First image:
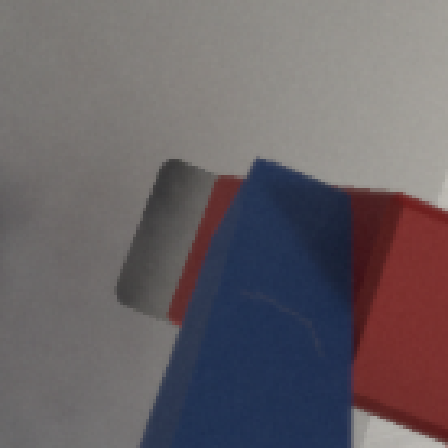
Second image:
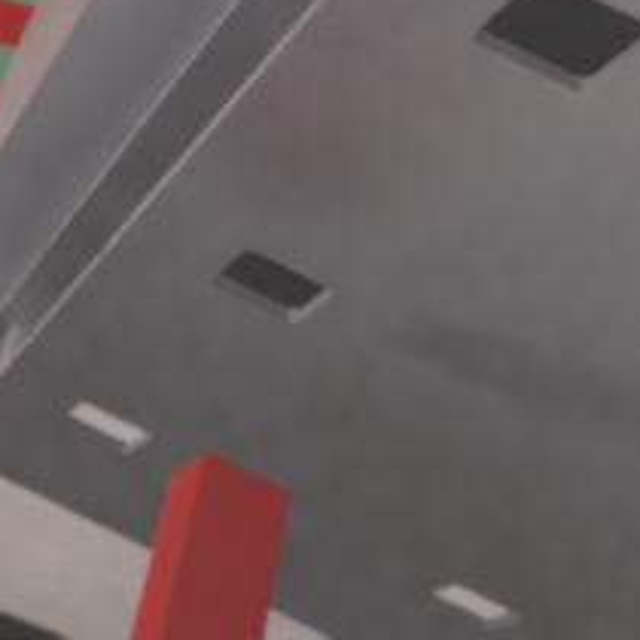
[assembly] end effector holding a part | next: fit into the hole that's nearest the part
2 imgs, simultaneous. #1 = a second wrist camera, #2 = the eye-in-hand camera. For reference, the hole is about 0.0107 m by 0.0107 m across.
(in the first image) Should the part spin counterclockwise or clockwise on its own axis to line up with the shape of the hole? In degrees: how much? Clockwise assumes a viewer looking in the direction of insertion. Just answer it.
0°

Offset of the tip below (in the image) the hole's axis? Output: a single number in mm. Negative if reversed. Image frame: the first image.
0

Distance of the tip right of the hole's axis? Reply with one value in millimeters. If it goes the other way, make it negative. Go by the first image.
-1
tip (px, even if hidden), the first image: (253, 269)
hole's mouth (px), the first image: (202, 251)
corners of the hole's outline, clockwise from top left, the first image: (165, 153), (290, 204), (239, 351), (110, 300)
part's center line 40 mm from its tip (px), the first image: (437, 322)
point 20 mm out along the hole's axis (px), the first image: (262, 267)
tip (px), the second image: (232, 480)
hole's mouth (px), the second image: (271, 287)
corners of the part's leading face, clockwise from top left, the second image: (179, 472), (209, 450), (287, 488), (253, 508)
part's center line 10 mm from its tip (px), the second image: (205, 593)
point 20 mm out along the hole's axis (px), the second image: (226, 479)
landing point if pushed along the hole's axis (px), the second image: (276, 288)
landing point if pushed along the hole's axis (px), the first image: (195, 253)
